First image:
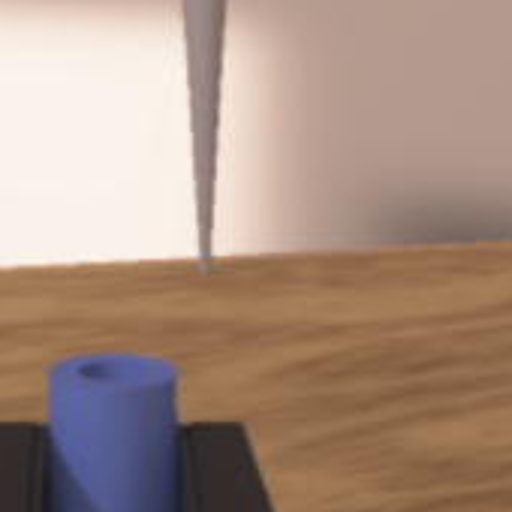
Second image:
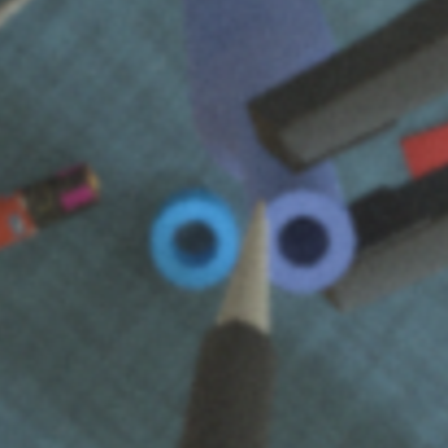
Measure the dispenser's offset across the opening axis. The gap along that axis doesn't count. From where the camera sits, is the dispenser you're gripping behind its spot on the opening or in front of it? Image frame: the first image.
Behind
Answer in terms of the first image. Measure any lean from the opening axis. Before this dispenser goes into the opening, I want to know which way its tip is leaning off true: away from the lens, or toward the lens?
Toward the lens
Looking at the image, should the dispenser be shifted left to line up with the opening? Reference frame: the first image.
Yes
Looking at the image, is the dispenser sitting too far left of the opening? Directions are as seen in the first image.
No
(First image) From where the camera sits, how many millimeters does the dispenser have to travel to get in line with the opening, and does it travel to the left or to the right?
11.1 mm, to the left
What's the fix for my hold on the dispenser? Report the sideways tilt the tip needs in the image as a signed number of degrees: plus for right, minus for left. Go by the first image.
2°
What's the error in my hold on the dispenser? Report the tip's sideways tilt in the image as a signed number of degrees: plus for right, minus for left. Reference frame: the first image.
-2°
